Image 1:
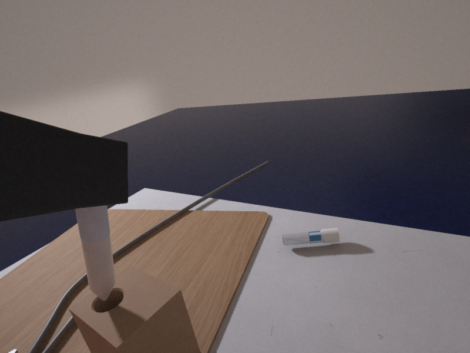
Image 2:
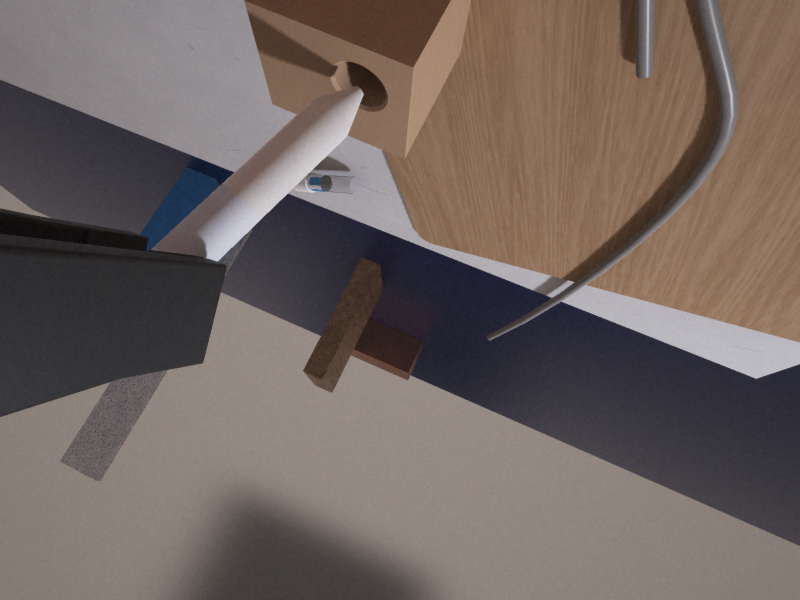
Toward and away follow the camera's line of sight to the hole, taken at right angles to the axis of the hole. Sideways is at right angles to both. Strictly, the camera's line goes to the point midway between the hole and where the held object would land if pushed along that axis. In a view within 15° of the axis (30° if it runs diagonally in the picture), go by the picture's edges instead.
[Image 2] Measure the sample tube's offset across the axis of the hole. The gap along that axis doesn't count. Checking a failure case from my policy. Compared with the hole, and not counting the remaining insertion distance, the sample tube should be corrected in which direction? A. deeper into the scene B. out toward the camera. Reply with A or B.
A
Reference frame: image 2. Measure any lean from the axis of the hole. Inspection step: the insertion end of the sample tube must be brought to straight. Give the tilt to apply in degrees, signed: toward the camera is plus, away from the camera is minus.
-11°
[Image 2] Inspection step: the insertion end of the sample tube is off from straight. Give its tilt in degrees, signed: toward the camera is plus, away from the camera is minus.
11°
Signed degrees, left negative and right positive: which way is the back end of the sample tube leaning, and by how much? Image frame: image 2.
-15°
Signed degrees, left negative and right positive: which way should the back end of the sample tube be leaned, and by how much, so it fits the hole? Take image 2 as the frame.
+15°
